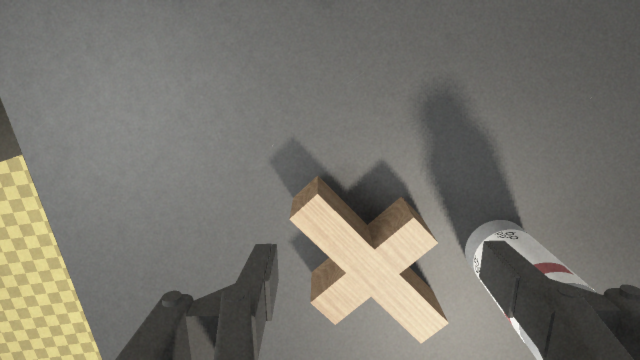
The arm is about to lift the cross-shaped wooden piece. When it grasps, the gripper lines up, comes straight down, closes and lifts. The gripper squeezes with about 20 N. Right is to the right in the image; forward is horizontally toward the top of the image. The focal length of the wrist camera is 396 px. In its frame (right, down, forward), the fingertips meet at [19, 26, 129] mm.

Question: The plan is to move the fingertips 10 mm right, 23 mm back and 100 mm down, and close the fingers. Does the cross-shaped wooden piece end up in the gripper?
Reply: No.

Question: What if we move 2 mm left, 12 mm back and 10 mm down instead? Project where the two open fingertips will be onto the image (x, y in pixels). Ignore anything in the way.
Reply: [276, 276] and [459, 274]

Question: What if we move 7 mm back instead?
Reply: [278, 280] and [478, 277]

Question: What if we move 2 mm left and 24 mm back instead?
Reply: [274, 324] and [466, 321]

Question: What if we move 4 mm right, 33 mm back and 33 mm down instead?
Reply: [297, 293] and [451, 291]

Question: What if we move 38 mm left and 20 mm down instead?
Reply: [180, 235] and [356, 232]

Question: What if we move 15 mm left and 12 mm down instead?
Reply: [238, 245] and [424, 242]

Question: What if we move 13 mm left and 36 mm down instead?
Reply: [255, 218] and [416, 216]
